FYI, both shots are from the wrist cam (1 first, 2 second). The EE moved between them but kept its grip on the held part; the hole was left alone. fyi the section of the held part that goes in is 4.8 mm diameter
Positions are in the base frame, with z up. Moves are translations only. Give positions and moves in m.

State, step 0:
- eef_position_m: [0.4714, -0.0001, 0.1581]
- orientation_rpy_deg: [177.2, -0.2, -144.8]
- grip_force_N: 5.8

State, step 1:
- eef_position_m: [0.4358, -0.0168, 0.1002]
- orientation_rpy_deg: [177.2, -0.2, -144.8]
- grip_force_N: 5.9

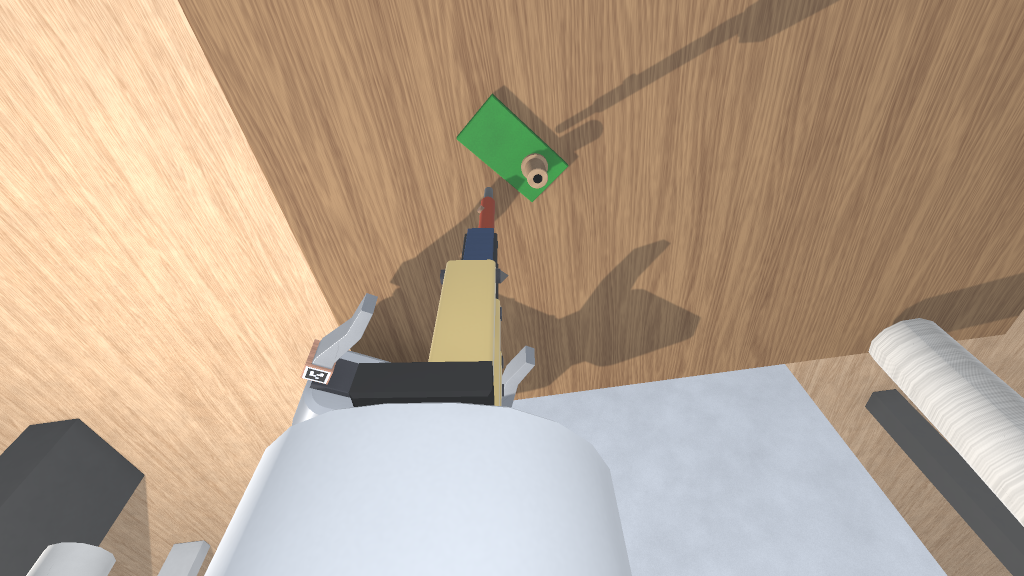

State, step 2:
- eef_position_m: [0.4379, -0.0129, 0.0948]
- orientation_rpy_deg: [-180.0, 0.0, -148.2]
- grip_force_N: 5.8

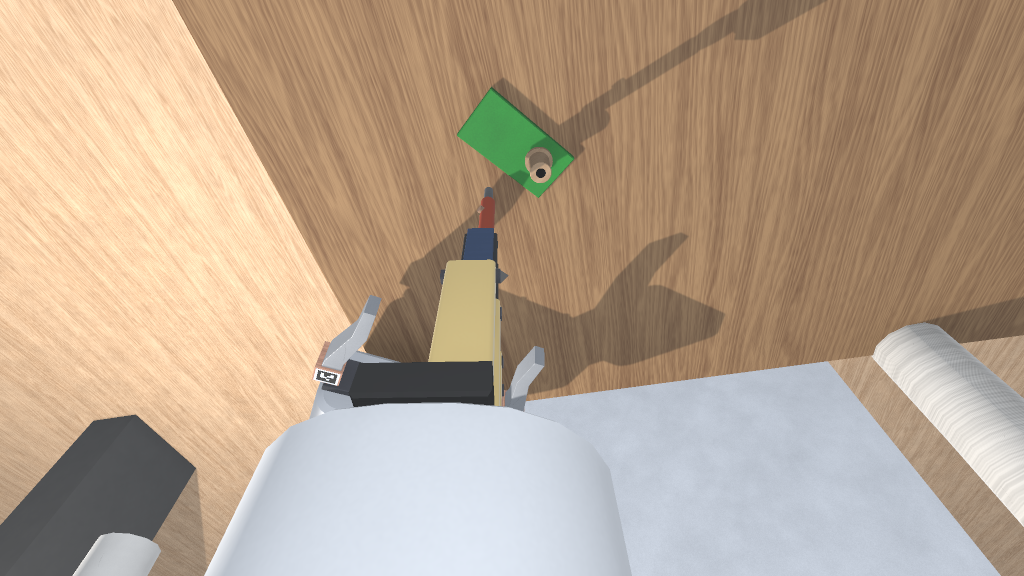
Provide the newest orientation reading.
[-180.0, 0.0, -148.2]
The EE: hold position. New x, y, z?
[0.4379, -0.0129, 0.0948]
